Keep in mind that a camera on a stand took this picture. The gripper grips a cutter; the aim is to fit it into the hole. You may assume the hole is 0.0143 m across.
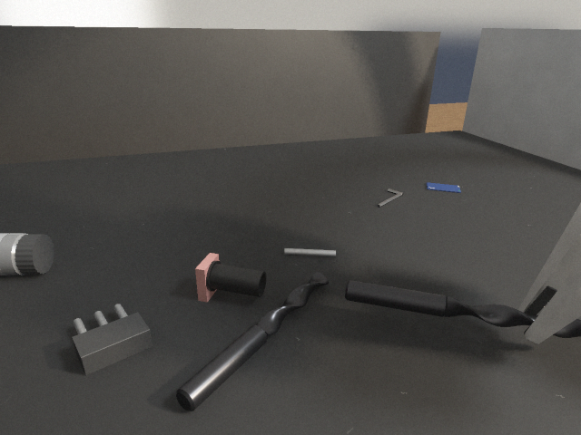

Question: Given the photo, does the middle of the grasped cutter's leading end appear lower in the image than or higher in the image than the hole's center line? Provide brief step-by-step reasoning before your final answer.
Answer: Leading end at [346, 289], hole at [262, 284]
Gap along the axis ≈ 56.2 mm
Pushed straight in, it lands at [262, 275]
Its miss has a component of 8.5 px toward the top of the picture
Scale that way ≈ 1.51 px/mm
Offset = 8.5 / 1.51 = 5.6 mm
=> Higher
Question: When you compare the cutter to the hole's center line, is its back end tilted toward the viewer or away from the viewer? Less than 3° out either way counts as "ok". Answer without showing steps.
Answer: ok
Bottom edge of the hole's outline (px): [260, 294]
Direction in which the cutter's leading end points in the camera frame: [-0.96, -0.13, 0.23]
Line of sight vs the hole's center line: 74°
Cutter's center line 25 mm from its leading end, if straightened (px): [386, 296]
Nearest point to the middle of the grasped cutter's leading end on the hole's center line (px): [345, 298]
